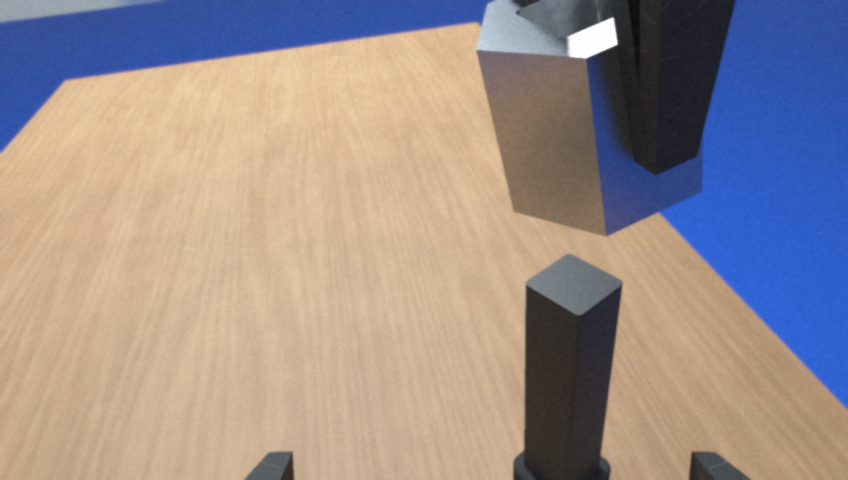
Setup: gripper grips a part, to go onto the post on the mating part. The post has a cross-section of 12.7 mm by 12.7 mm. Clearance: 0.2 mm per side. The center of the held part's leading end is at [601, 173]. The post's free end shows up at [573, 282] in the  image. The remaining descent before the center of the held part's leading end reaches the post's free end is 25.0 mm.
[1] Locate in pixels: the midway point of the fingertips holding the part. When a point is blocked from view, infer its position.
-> [597, 114]
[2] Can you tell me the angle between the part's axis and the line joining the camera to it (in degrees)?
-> 54.6 degrees
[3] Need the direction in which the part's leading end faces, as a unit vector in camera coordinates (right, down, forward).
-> [0.26, 0.74, 0.61]
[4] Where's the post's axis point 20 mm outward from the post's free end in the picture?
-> [580, 186]
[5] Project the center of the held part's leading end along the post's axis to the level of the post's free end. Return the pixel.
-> [590, 300]
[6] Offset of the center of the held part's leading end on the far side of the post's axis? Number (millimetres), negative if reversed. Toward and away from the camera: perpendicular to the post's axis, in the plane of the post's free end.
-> -4.4
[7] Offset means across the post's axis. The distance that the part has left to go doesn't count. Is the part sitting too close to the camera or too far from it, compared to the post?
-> Too close
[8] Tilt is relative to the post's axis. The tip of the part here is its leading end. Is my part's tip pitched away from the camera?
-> Yes.
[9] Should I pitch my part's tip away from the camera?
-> No.
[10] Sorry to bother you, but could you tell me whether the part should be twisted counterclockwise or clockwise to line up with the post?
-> Counterclockwise
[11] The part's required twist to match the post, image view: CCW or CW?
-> CCW
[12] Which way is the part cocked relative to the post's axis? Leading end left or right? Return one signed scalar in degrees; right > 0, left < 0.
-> +9.2
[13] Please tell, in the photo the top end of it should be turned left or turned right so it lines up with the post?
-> right
